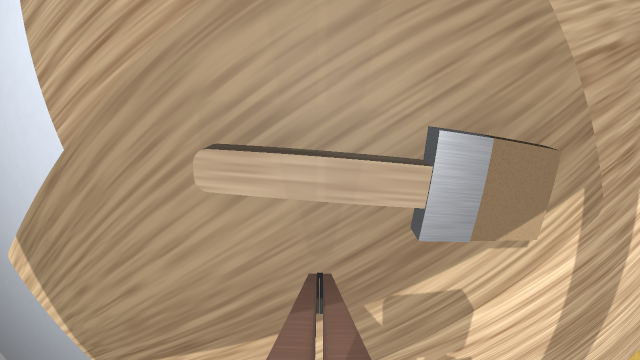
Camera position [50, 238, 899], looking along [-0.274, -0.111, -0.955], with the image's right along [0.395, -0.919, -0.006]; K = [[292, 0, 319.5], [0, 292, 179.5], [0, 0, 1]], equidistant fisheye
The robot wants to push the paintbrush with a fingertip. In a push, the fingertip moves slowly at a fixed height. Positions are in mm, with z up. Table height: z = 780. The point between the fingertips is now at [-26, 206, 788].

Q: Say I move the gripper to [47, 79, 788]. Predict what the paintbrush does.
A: It slides along with almost no turn.

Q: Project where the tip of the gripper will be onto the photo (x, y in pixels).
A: [570, 231]
